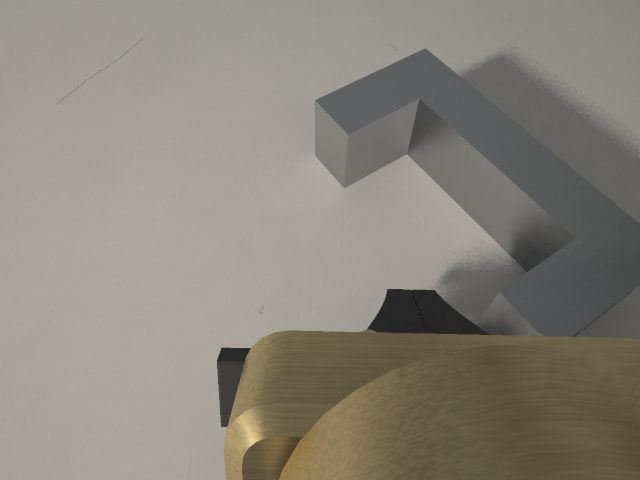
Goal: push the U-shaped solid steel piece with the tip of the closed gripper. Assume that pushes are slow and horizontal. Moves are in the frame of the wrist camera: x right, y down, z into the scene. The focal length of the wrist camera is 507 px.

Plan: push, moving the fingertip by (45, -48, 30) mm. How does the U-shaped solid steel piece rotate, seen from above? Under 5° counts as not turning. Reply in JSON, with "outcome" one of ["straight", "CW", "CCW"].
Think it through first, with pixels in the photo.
The push goes from (410, 295) to (519, 154).
In the photo, it goes mostly up.
The center of mass is at (479, 188).
The push's line passes right of the center of mass.
Pushing up, right of the center of mass, turns it counterclockwise.
Answer: {"outcome": "CCW"}

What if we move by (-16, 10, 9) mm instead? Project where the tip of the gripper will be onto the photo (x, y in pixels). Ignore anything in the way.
(355, 324)

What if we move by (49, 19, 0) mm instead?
(571, 359)
